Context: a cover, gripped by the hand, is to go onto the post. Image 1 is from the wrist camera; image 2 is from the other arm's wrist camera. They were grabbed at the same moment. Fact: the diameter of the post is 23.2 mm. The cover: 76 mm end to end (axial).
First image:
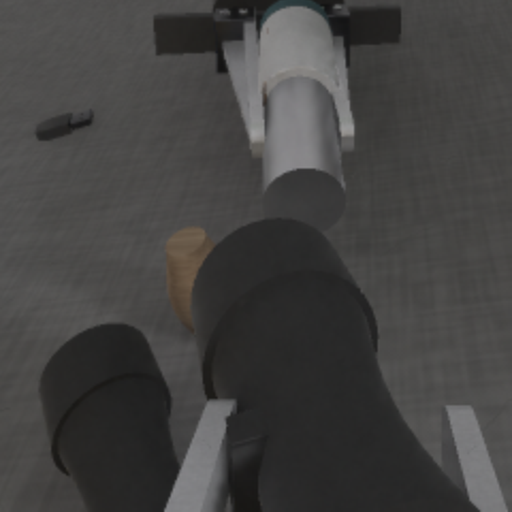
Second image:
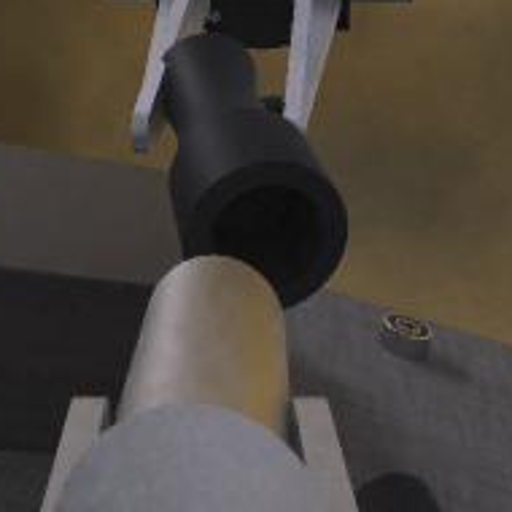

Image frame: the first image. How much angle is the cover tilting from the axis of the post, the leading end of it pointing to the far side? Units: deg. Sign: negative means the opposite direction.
15

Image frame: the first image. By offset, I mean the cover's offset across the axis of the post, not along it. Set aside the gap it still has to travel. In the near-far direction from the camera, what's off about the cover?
It's too near the camera.

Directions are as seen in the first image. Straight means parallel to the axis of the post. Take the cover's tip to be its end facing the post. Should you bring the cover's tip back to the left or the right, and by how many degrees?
The right, 13°

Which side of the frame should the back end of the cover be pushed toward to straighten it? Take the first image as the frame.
Left

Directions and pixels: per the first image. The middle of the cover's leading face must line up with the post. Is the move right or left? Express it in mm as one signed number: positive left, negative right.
-9.2

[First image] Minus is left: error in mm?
-9.2 mm
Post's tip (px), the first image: (304, 203)
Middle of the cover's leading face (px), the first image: (268, 291)
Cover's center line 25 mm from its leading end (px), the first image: (295, 359)
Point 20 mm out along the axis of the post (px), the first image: (307, 256)
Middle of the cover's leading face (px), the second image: (267, 239)
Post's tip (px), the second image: (214, 327)
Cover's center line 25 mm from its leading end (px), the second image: (241, 174)
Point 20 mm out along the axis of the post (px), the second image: (219, 279)
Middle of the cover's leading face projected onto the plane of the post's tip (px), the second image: (270, 310)
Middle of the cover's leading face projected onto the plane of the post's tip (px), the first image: (270, 195)
